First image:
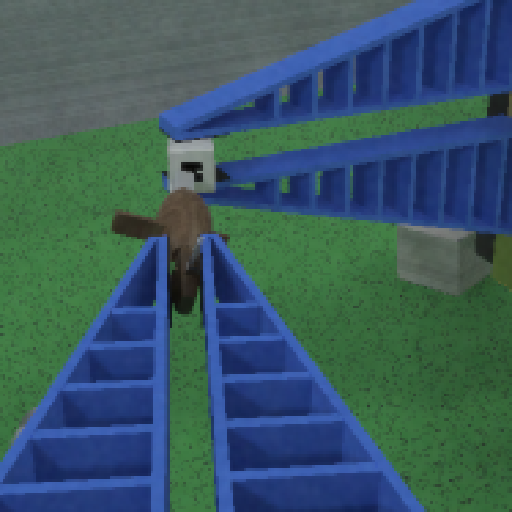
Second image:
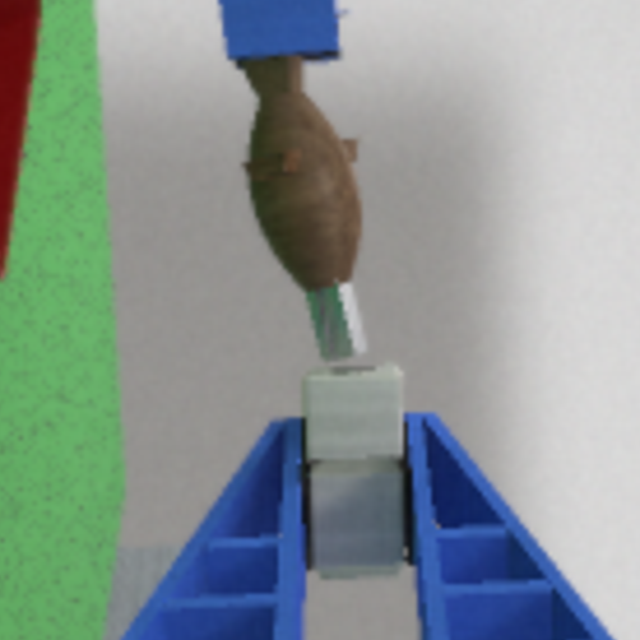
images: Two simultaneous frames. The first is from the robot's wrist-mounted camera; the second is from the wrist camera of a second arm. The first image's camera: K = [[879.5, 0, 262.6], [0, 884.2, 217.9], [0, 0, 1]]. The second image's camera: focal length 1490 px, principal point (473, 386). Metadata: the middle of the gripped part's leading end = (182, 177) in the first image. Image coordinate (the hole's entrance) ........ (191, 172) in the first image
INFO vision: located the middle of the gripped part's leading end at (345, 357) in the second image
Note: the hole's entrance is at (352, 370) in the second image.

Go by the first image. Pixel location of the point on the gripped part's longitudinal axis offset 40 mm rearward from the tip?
(185, 282)
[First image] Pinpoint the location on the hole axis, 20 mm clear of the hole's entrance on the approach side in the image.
(193, 203)
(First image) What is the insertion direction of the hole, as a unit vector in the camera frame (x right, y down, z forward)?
[-0.09, -0.39, 0.92]
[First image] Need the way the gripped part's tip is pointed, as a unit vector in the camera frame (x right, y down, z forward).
[-0.09, -0.57, 0.82]
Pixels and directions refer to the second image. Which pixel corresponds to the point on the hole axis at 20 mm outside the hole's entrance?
(346, 198)
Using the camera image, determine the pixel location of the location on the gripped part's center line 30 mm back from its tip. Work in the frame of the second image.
(283, 106)
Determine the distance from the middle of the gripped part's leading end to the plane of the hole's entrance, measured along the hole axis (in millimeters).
1 mm
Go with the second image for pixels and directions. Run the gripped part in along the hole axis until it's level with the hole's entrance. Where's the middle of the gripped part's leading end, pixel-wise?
(345, 368)
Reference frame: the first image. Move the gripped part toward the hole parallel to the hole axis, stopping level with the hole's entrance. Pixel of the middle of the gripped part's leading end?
(182, 175)
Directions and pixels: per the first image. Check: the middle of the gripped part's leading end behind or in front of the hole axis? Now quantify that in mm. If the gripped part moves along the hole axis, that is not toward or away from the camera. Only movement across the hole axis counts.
behind, 1 mm
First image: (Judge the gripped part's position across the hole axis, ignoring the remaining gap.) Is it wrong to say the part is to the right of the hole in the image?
Yes
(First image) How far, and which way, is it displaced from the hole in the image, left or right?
2 mm left
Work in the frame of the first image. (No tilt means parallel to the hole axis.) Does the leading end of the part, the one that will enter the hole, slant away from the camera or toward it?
toward
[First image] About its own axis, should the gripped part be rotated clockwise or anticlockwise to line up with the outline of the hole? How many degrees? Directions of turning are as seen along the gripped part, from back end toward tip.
Unclear from this view: somewhere between 0 degrees and 37 degrees anticlockwise. I'd look again from closer, or from another side.
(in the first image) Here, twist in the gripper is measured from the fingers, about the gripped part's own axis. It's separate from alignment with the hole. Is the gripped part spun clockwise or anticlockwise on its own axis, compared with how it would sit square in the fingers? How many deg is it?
Unclear from this view: probably between 42 degrees clockwise and 5 degrees clockwise. A closer look or another angle would help.
